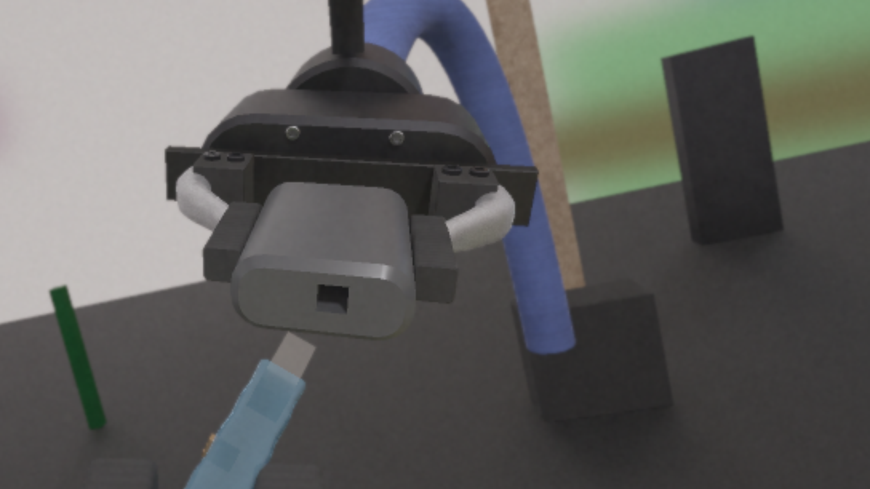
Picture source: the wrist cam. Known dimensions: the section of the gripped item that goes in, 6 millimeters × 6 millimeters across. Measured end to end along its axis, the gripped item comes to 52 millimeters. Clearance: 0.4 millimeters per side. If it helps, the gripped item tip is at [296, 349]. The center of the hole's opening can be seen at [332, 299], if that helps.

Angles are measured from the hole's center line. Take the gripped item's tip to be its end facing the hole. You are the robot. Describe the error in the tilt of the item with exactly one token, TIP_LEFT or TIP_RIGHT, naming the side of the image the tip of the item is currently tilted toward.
TIP_RIGHT
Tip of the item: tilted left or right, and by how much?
Right by 11°
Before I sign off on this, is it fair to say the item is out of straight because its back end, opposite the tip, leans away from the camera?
Yes
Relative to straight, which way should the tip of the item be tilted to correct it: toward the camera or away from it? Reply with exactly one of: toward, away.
away
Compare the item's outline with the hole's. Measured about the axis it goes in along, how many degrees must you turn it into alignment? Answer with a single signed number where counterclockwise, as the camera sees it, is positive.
+21 degrees
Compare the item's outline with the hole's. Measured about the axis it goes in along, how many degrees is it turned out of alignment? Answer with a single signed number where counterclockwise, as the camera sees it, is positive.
-21 degrees
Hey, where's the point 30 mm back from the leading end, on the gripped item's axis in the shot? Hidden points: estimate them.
[235, 460]
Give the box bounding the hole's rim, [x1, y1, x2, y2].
[316, 284, 349, 314]
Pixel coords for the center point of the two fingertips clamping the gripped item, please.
[205, 486]
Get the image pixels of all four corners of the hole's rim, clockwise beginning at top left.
[317, 284], [349, 287], [346, 314], [316, 311]
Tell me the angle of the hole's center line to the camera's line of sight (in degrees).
28°
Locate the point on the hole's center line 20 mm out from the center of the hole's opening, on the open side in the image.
[325, 348]
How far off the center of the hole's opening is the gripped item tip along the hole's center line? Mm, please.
21.6 mm
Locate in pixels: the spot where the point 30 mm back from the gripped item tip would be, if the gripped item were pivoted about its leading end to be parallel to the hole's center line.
[274, 456]
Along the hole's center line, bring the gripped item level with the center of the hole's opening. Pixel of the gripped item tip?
[307, 296]
